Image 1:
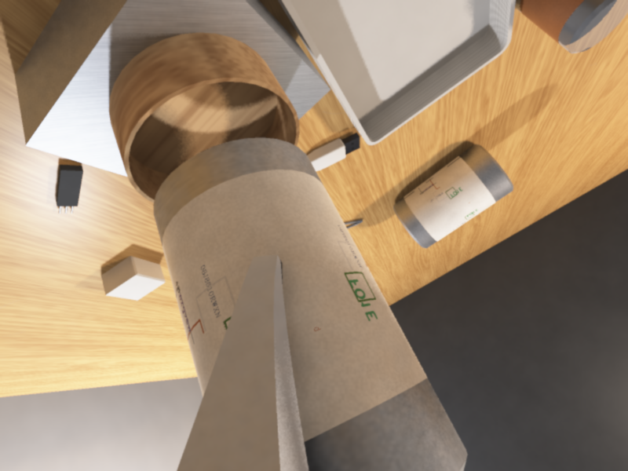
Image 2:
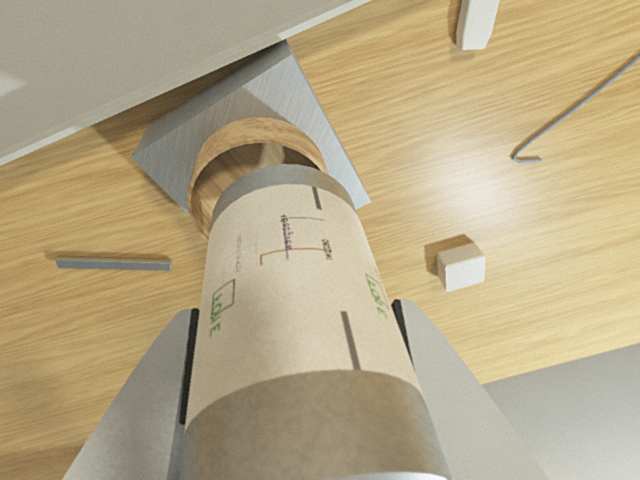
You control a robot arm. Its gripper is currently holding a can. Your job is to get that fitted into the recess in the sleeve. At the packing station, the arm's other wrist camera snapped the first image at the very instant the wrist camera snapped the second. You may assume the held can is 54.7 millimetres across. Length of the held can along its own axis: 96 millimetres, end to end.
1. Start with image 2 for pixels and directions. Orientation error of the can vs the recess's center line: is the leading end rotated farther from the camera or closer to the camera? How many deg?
closer, 2.4 deg
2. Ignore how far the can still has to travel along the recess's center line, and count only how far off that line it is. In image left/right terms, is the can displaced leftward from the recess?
No
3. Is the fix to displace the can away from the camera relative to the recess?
No
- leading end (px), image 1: (237, 193)
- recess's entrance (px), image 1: (220, 155)
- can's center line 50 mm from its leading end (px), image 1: (291, 328)
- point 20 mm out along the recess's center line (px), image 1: (241, 201)
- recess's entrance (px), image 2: (263, 208)
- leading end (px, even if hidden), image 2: (285, 224)
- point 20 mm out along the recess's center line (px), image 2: (265, 238)
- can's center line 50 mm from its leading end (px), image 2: (297, 334)
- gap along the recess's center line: 11.3 mm
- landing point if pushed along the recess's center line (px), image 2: (283, 208)
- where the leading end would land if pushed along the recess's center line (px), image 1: (226, 170)
